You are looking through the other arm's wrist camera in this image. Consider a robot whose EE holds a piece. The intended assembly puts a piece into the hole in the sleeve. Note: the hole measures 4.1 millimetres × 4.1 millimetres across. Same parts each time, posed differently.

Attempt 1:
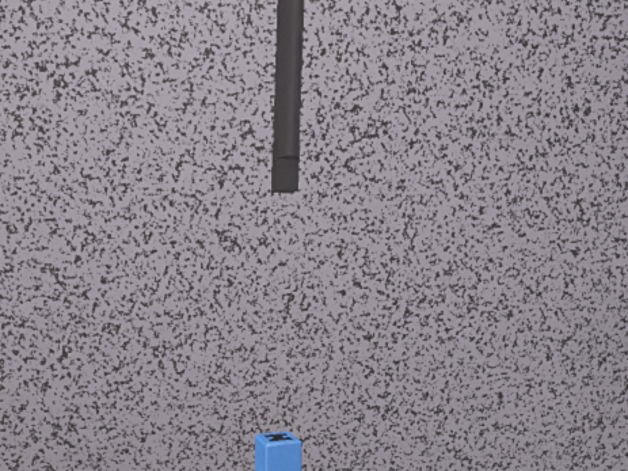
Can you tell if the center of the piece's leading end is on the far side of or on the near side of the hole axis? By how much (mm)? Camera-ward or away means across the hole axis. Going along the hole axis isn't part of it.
3 mm to the near side
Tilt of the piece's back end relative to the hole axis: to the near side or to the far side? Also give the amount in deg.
5.3° to the far side
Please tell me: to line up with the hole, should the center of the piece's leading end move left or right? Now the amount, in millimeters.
1 mm left
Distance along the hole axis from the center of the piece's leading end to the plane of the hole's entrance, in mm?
41 mm

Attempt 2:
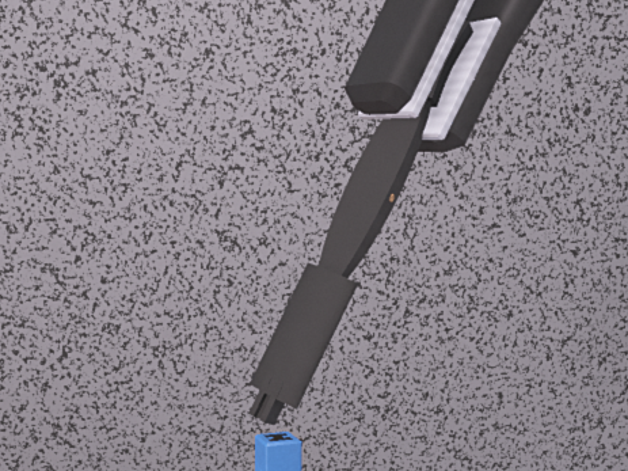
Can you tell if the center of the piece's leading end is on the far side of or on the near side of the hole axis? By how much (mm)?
1 mm to the near side
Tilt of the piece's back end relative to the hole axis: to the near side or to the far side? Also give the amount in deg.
8.6° to the far side
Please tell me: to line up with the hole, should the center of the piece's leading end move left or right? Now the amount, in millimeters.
3 mm right
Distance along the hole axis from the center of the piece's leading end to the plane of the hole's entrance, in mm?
3 mm
